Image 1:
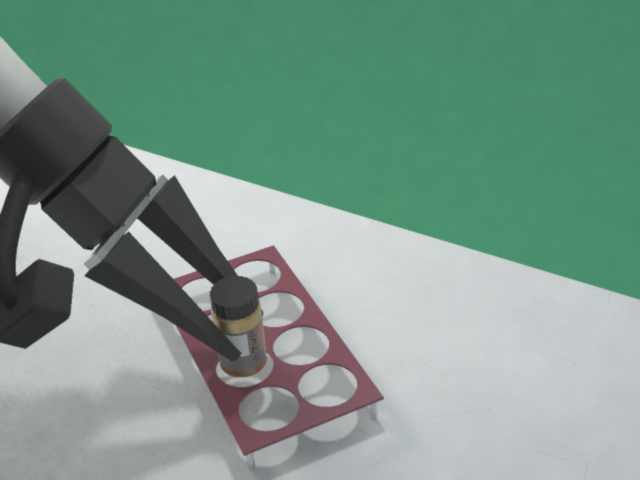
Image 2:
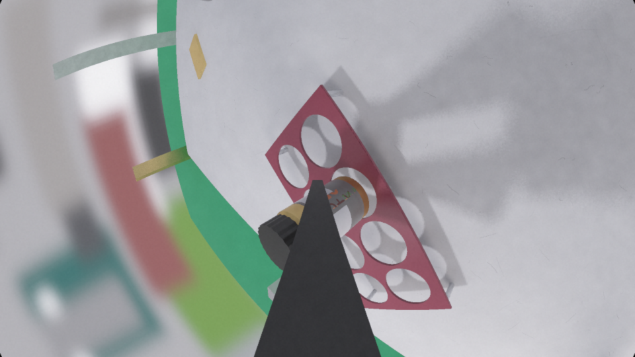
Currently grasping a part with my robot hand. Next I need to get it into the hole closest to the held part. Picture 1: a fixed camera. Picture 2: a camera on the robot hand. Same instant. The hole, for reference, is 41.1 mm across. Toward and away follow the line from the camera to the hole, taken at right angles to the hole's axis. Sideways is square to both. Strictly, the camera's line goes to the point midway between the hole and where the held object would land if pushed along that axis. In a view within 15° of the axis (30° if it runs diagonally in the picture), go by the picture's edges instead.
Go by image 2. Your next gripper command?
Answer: It's lined up and straight, so slide it straight in.
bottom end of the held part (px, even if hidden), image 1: (243, 362)
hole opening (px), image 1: (244, 365)
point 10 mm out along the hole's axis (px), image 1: (243, 355)
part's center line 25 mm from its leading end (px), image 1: (240, 336)
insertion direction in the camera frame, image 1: [0.06, 0.78, 0.62]
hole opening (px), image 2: (351, 194)
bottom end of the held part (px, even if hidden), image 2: (350, 197)
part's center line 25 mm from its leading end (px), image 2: (327, 213)
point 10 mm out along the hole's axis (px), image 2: (343, 200)
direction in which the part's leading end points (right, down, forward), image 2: [0.67, -0.37, 0.64]
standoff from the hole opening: 3 mm
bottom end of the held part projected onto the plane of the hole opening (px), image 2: (352, 195)
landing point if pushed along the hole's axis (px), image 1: (244, 364)
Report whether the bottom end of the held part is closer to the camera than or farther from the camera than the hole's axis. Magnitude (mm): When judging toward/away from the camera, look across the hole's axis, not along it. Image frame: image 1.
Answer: 1 mm farther
